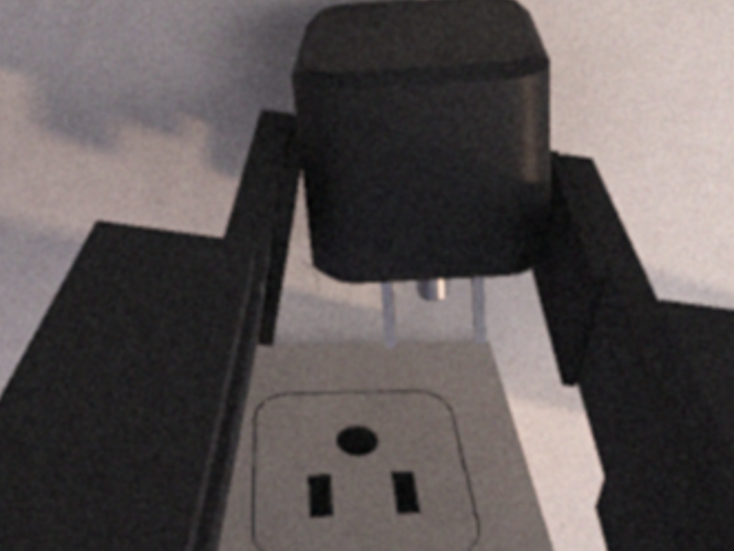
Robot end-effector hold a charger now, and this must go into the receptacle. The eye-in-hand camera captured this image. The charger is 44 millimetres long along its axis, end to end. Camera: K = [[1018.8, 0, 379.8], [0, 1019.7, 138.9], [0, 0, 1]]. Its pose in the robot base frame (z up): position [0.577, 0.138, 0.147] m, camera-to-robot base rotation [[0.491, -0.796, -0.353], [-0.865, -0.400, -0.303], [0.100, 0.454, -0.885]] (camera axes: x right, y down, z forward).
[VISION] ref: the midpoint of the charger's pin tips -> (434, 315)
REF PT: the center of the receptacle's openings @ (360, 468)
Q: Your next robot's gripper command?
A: Tilt the charger's tail end 7.5 degrees to the right and 3.5 degrees toward the viewer, pivoting on its tip. Roll it 6.8 degrees anticlockwise, as seen from its tail end. Move the charger 9.2 mm to the left and 7.4 mm toward the viewer. Then slide it straight in.
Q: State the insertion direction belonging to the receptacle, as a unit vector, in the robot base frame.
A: [-0.90, -0.44, 0.00]
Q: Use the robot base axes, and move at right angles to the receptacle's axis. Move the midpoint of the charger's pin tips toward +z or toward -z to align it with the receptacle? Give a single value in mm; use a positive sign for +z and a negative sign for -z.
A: 5.7
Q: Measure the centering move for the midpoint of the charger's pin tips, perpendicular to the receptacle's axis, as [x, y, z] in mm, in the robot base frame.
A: [-4.6, 9.3, 5.7]
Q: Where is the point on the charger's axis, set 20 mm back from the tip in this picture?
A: (427, 194)
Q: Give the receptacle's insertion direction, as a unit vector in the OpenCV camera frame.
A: [-0.06, 0.89, 0.45]
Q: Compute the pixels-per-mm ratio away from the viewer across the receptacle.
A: 4.8
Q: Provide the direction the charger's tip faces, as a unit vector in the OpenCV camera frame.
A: [0.07, 0.92, 0.39]
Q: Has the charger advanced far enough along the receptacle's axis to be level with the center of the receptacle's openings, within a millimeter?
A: No
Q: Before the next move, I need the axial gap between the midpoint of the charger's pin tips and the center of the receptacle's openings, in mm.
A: 24.2
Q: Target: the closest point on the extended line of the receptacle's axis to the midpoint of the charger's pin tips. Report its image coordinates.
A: (368, 341)
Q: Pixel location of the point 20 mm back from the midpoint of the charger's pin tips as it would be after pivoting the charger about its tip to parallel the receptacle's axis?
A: (445, 199)
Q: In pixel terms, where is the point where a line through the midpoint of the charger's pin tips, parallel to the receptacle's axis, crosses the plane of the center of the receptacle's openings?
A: (422, 439)
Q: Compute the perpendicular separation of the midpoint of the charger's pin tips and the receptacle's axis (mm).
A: 11.8
